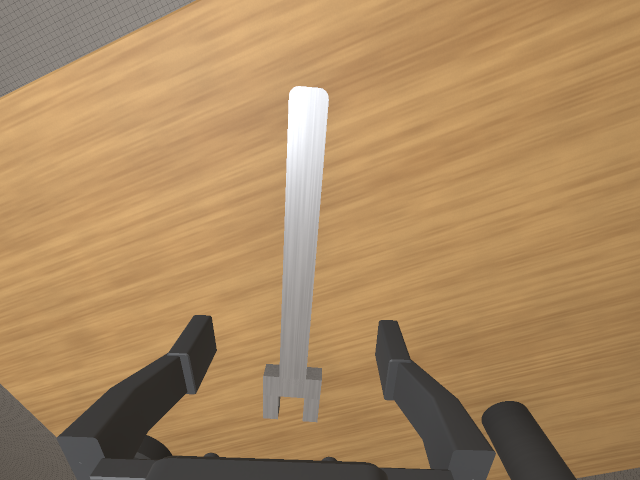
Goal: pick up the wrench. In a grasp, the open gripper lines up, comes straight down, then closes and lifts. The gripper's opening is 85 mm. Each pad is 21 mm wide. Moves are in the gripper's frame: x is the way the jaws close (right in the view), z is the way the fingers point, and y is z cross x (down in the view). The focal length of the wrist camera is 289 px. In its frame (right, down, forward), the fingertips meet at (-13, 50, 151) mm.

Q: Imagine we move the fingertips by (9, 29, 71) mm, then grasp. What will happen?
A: It's held firmly, and lifts cleanly.
